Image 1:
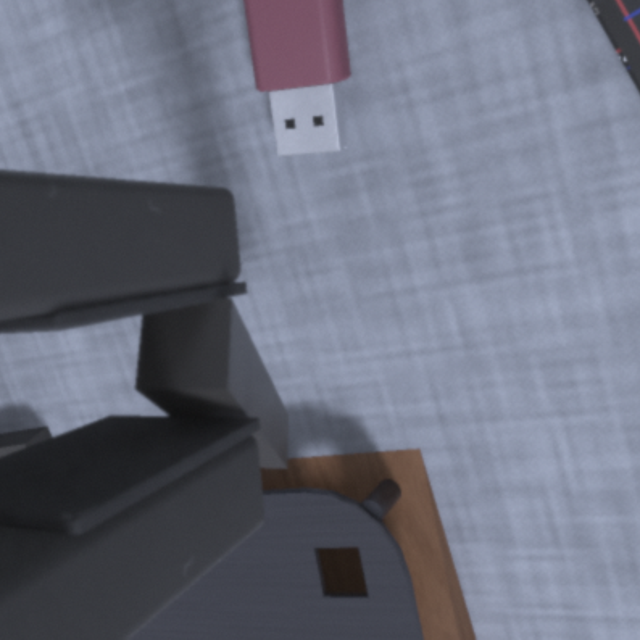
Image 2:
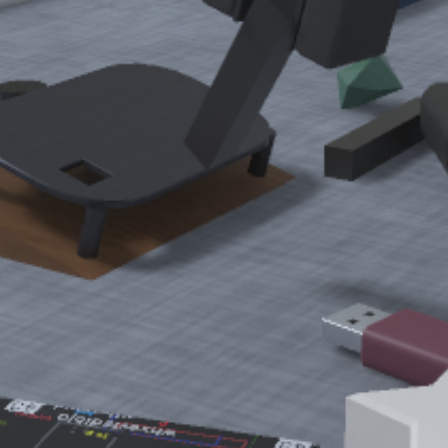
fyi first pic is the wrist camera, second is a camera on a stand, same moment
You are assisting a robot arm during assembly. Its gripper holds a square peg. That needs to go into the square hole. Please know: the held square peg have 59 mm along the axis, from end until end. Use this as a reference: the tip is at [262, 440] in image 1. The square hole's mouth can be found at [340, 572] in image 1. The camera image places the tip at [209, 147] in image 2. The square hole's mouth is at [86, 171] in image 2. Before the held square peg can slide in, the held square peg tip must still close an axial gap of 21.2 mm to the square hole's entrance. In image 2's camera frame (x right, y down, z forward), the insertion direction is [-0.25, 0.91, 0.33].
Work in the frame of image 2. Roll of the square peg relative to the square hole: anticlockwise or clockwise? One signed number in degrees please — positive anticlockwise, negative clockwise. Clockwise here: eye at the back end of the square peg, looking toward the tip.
-6.2

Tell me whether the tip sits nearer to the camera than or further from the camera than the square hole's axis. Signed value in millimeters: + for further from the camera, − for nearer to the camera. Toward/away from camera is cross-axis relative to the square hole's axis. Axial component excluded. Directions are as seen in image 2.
-16.7

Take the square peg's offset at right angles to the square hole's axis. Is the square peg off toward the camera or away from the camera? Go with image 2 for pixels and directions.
toward the camera
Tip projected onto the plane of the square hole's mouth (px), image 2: [189, 229]

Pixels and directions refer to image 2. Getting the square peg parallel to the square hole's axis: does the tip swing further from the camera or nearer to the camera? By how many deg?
30.6° nearer
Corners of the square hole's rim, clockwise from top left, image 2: [58, 168], [83, 158], [113, 174], [88, 185]
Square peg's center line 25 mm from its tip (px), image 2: [241, 87]
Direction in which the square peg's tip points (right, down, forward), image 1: [0.13, 0.40, 0.91]

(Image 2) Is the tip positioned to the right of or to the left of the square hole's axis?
Right

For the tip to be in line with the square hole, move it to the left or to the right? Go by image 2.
Left

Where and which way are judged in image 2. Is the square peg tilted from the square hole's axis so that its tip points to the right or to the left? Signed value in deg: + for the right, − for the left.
-6.6

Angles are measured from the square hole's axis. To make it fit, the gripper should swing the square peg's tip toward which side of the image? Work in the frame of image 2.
Right

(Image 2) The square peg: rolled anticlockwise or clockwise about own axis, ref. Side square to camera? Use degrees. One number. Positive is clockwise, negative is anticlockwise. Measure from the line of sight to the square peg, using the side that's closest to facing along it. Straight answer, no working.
26.4
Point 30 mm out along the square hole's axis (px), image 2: [111, 57]
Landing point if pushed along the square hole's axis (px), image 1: [310, 410]
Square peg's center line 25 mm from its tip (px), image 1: [239, 411]
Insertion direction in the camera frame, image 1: [0.45, -0.03, 0.89]

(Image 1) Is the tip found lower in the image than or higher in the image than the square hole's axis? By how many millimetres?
30.5 mm higher
